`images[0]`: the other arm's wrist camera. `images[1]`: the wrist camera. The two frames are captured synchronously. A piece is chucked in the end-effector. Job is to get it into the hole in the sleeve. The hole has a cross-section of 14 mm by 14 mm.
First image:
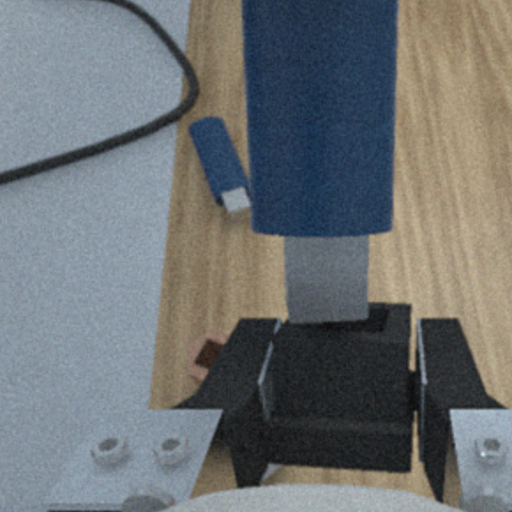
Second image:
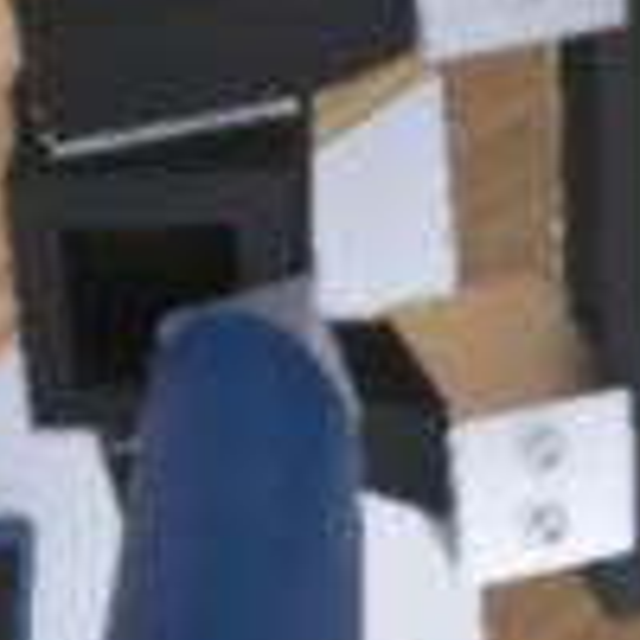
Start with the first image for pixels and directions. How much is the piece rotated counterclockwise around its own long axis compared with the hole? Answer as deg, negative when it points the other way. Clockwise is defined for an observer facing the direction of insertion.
+17
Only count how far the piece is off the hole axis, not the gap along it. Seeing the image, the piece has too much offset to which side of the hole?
The left
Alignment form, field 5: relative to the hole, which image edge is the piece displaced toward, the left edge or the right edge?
Left edge
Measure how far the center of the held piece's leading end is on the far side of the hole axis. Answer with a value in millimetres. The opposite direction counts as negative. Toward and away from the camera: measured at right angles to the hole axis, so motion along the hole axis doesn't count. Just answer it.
-8.1
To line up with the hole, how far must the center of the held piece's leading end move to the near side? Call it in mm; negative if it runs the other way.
-8.1
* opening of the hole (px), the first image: (349, 318)
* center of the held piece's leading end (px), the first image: (324, 310)
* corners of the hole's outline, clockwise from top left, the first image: (319, 305), (390, 308), (384, 333), (302, 329)
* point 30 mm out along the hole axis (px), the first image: (349, 148)
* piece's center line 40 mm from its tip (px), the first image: (322, 48)
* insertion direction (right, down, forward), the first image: [-0.02, 0.96, 0.27]
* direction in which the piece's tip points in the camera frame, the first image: [-0.02, 0.96, 0.27]
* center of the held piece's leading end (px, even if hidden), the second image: (261, 361)
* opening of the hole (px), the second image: (153, 307)
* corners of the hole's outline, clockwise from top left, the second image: (58, 227), (236, 224), (244, 384), (74, 386)
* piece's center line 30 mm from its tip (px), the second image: (246, 565)
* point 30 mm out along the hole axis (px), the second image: (118, 497)
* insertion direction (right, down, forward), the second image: [0.01, -0.56, 0.83]
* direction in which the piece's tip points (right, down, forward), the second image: [0.01, -0.56, 0.83]
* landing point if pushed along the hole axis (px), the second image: (263, 338)
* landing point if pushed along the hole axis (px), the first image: (324, 333)
